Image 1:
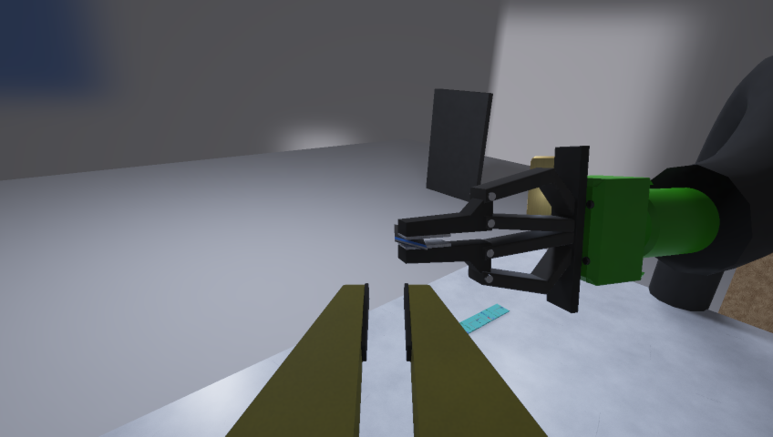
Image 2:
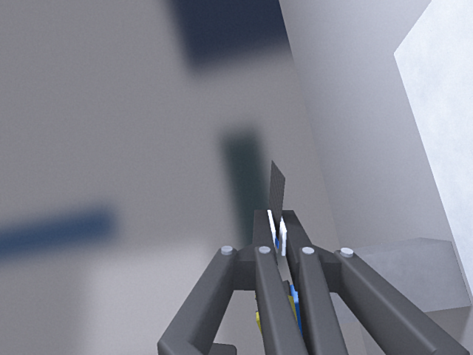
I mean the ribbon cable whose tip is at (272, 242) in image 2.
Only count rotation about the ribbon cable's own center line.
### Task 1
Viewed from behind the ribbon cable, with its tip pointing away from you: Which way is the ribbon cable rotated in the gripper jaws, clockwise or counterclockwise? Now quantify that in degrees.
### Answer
counterclockwise, 16°
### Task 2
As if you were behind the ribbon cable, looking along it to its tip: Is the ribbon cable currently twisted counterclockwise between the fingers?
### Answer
yes
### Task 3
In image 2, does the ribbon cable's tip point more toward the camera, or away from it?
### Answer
away
